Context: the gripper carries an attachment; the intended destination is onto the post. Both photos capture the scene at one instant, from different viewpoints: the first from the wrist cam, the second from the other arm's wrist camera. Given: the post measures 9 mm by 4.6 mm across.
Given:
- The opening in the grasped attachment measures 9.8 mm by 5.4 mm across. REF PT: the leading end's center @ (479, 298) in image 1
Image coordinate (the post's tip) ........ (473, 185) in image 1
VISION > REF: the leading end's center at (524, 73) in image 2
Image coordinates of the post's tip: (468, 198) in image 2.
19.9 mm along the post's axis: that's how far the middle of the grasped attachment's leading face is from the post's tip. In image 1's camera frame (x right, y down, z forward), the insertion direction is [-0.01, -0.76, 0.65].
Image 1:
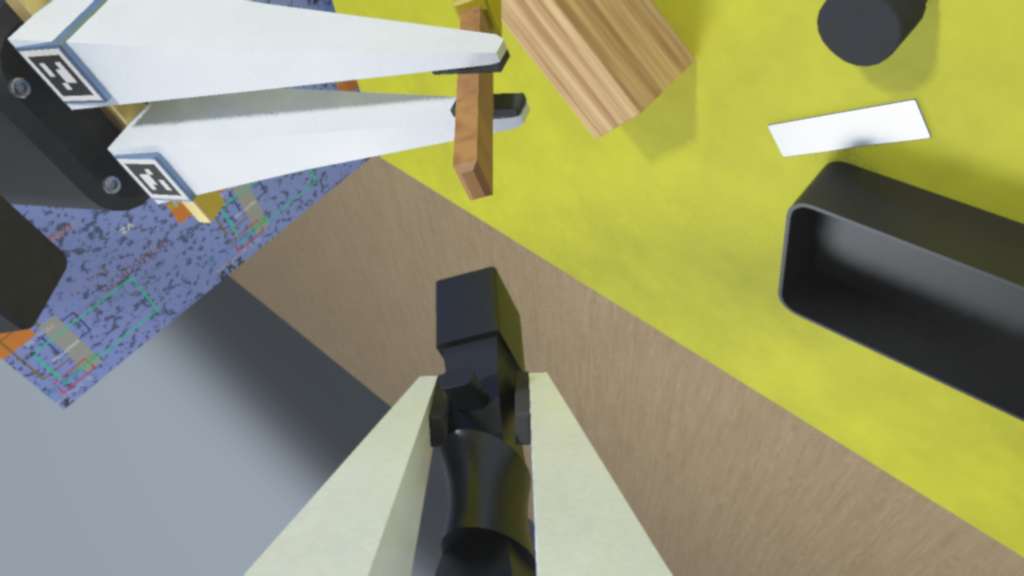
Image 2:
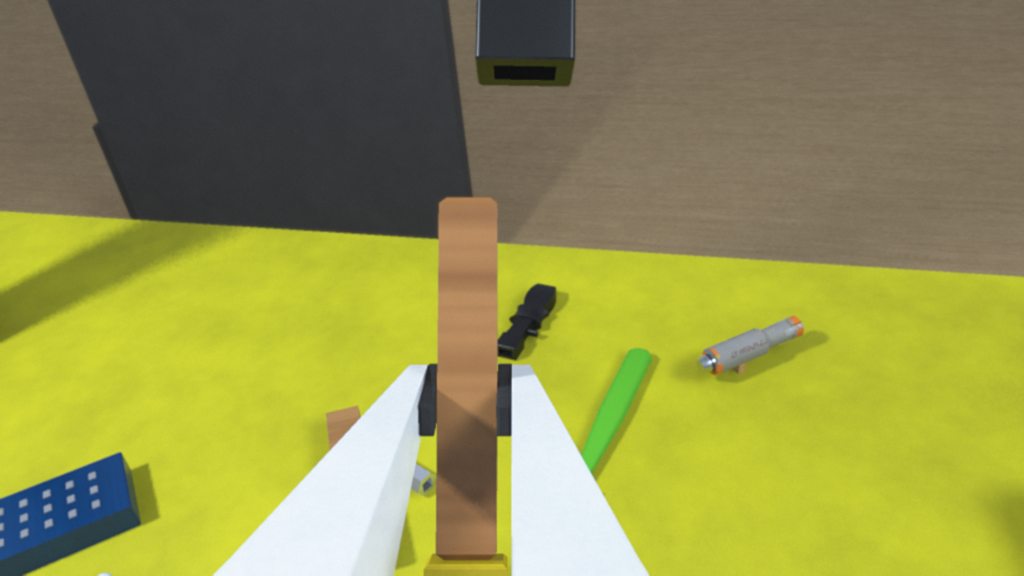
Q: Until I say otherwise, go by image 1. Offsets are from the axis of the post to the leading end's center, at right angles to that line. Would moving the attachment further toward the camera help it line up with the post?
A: Yes

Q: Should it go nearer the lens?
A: Yes

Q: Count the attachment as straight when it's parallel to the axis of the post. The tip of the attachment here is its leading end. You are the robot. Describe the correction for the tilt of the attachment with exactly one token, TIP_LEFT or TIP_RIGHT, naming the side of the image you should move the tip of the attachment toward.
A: TIP_RIGHT

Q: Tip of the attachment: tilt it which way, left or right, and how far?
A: 3° to the right

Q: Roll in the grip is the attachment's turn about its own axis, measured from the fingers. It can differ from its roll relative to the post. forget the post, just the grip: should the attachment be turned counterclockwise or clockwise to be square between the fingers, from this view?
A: clockwise

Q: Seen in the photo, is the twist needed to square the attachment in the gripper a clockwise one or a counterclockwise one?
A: It's a clockwise twist.

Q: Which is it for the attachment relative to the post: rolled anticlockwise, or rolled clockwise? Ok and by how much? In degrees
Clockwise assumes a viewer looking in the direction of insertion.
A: 0°

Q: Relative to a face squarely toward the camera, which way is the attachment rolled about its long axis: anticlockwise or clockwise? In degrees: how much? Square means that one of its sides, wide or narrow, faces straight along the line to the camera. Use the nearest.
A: 18° anticlockwise
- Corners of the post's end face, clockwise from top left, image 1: (460, 173), (472, 170), (485, 196), (473, 199)
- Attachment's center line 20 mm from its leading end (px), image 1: (483, 395)
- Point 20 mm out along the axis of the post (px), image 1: (471, 265)
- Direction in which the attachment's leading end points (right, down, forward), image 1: [-0.06, -0.76, 0.65]
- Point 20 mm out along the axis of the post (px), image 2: (469, 76)
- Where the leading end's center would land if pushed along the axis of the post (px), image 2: (525, 196)
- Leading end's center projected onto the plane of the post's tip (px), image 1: (480, 219)

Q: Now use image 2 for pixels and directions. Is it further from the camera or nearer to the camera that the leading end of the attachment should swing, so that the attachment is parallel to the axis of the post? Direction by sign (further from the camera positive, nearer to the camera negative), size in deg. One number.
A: 3

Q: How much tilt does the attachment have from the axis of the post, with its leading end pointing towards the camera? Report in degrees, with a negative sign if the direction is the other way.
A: 3
